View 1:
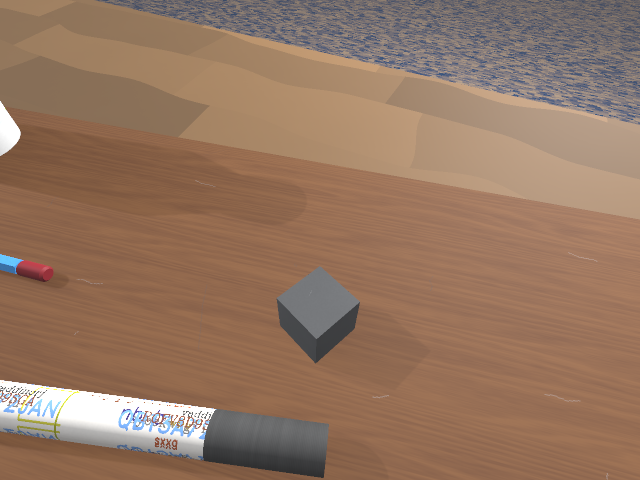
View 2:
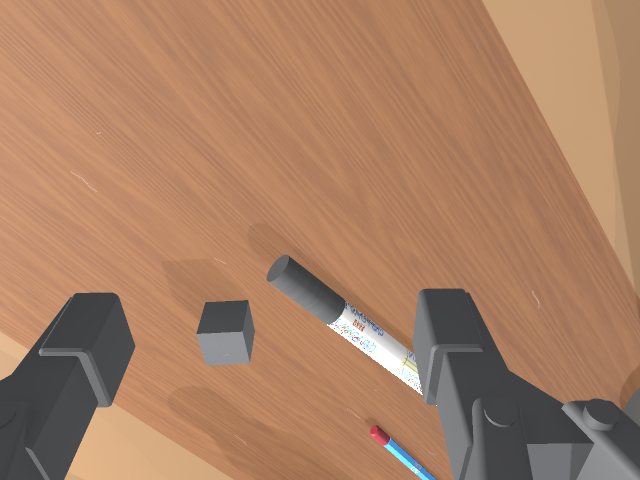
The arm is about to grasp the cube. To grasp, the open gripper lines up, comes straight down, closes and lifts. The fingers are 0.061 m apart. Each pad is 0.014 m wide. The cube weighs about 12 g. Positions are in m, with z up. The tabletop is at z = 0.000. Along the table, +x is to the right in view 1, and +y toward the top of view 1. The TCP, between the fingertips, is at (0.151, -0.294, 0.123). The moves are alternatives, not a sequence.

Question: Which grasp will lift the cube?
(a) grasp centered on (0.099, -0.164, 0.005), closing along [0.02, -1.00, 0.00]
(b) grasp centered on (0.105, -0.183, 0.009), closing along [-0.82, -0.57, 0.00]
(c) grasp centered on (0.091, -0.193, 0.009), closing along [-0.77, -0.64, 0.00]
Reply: (b)

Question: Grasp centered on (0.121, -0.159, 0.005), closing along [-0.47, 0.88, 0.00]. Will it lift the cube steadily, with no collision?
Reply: No.

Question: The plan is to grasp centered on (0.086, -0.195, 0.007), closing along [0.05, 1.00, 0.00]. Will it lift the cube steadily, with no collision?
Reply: No

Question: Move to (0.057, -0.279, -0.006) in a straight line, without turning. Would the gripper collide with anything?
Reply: Yes

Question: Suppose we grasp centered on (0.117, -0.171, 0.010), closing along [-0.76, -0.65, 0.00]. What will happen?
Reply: It's held firmly, and lifts cleanly.

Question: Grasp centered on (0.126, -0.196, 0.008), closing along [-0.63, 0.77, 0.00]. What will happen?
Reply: A finger hits the cube on the way in.

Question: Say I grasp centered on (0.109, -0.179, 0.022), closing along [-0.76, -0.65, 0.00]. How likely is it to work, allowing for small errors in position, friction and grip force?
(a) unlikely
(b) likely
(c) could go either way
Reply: c
